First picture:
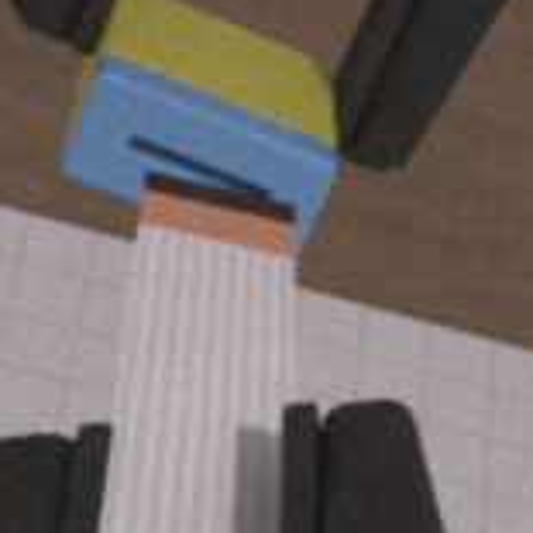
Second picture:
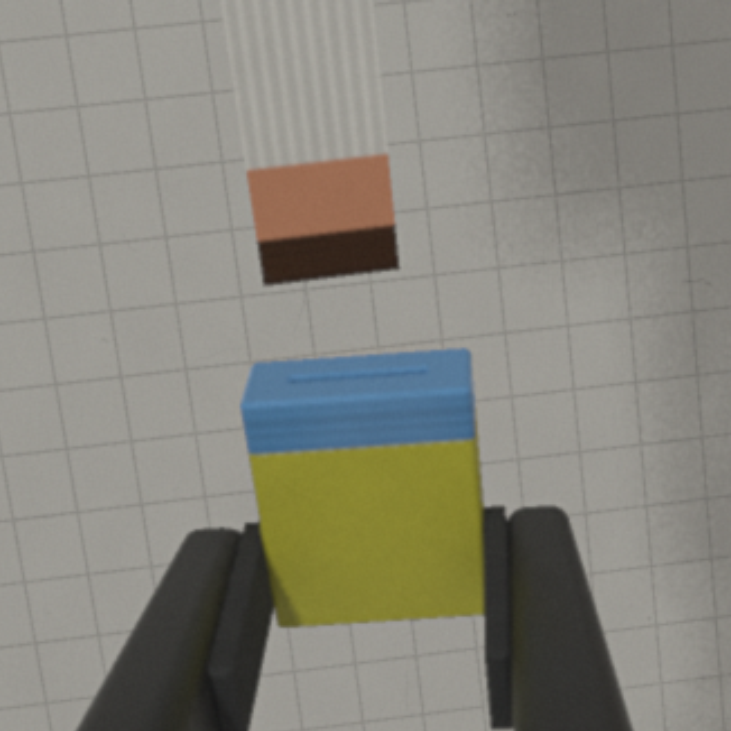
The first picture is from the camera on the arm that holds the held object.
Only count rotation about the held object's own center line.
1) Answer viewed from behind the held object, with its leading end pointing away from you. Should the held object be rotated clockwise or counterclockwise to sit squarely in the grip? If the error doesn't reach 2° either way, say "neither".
Counterclockwise
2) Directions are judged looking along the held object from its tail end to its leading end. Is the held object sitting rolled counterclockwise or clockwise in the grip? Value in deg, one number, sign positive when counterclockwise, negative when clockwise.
-21
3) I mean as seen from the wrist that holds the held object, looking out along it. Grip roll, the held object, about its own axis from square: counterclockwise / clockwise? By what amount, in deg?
Clockwise, 21°
